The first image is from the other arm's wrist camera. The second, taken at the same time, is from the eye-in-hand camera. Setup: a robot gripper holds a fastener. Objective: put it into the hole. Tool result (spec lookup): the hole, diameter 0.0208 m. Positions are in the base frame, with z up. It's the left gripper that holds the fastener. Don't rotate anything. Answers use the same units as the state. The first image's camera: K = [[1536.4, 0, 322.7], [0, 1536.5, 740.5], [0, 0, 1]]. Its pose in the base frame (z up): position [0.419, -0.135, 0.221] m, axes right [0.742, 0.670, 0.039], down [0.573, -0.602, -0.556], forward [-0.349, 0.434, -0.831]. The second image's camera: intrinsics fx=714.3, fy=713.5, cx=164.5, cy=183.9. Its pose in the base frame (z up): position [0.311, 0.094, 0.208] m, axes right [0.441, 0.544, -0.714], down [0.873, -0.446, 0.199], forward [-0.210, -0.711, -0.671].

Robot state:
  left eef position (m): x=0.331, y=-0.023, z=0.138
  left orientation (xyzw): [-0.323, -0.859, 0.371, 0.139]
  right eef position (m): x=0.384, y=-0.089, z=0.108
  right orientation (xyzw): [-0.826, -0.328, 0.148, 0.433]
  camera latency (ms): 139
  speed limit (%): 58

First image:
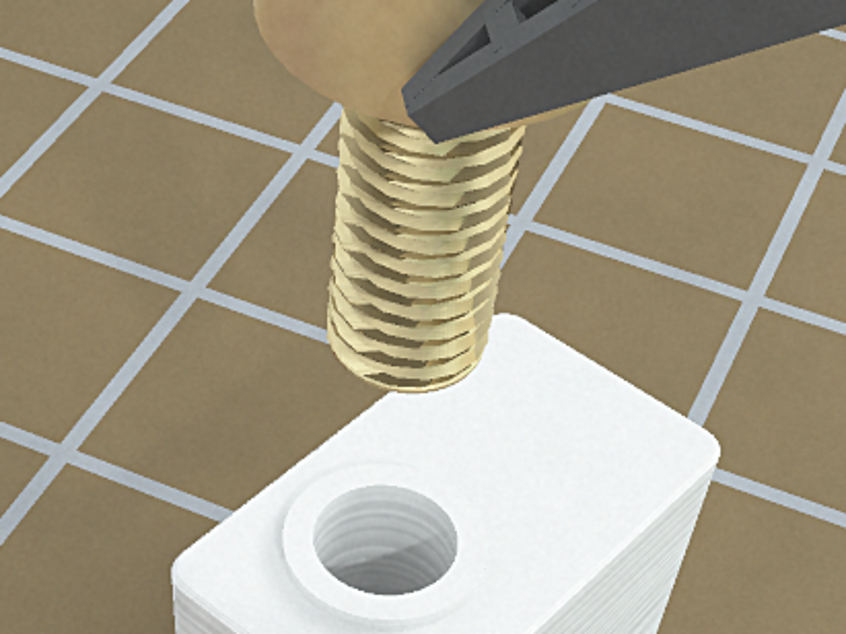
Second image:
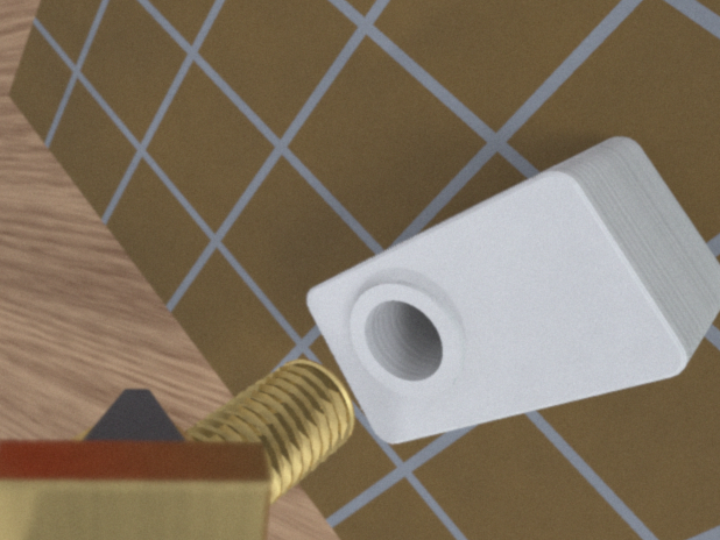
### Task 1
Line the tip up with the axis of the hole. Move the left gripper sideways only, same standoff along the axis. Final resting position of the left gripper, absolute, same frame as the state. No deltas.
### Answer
x=0.331, y=-0.023, z=0.138

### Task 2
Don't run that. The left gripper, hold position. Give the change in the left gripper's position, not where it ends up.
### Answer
x=0.000, y=0.000, z=0.000
